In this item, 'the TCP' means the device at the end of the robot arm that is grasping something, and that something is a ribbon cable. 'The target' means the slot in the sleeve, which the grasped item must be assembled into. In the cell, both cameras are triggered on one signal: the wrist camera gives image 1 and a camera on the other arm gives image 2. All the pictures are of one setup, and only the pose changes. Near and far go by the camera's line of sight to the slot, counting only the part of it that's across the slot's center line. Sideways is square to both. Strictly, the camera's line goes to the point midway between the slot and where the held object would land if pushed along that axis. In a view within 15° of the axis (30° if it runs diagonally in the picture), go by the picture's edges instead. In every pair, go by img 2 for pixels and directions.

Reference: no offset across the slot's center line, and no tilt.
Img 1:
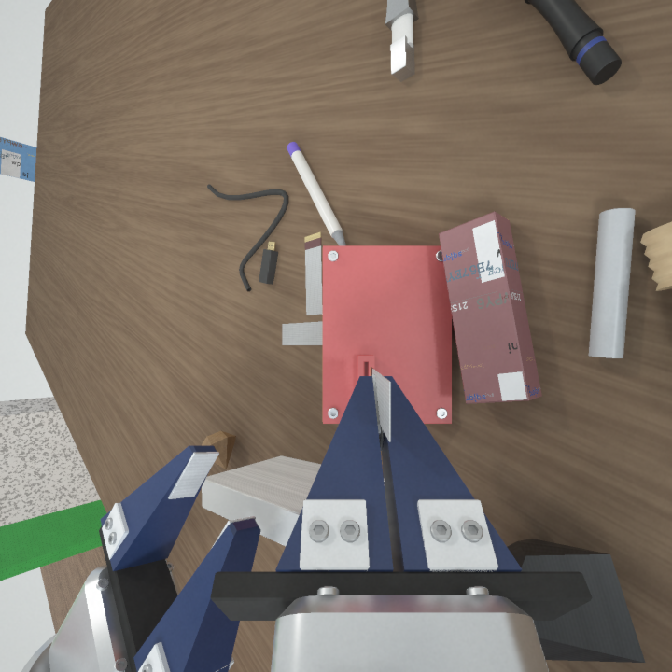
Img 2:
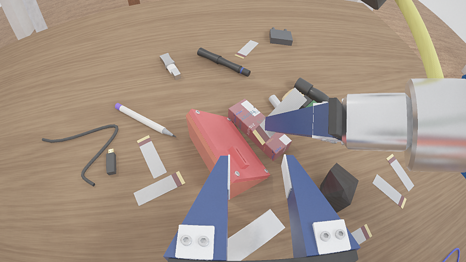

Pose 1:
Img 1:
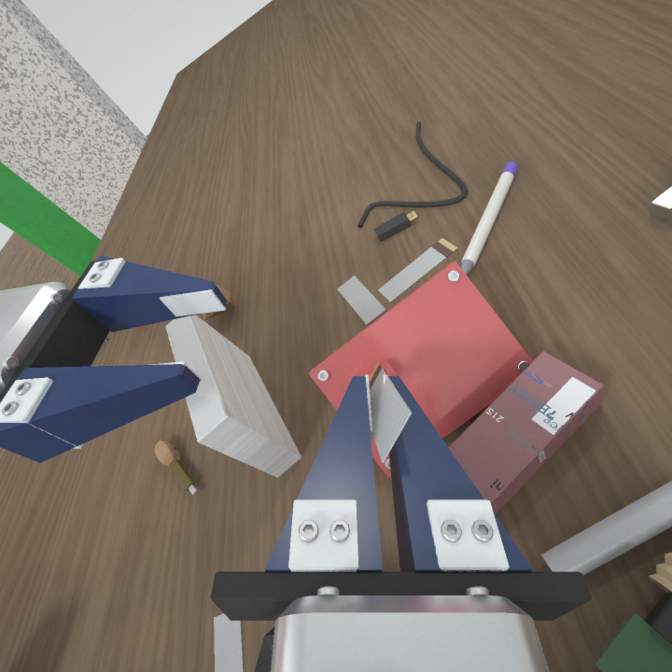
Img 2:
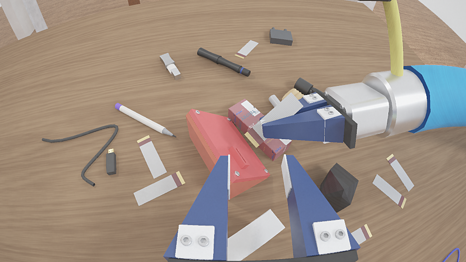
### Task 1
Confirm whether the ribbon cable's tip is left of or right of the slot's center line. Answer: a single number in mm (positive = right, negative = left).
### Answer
-3
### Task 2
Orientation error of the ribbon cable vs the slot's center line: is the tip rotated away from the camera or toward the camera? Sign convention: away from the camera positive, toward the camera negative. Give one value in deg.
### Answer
-9
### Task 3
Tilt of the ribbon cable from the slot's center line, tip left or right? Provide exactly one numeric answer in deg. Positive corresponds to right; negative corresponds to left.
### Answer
-4
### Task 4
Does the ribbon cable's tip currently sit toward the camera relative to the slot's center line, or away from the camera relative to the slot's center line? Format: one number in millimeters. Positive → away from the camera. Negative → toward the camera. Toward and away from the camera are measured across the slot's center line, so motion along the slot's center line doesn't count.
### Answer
-4
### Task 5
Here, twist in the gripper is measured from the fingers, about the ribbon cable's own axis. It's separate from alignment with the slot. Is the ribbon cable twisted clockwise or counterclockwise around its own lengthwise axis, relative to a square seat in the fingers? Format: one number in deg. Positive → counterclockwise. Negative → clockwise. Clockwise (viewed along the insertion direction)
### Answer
-27

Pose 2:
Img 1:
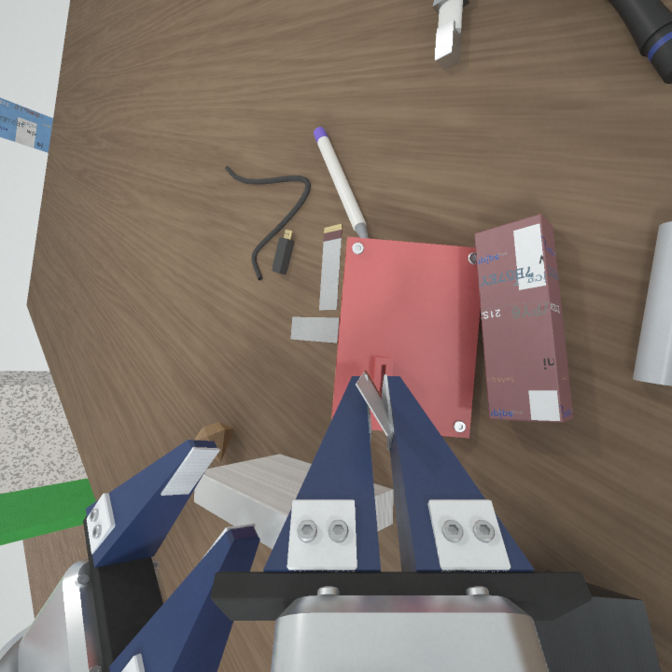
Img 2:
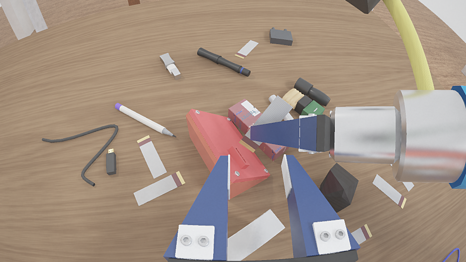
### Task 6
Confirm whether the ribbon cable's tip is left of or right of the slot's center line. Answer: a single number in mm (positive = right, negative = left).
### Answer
-2
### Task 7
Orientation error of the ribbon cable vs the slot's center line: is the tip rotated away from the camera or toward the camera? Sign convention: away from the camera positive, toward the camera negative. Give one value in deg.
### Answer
6
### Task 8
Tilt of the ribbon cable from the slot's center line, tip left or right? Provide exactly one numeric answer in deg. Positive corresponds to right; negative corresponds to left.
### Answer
3
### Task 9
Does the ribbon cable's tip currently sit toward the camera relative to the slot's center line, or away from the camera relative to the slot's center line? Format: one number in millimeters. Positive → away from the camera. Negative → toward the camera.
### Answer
-4
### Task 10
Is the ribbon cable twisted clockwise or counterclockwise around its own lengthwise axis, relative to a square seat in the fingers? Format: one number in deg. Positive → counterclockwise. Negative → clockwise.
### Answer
31
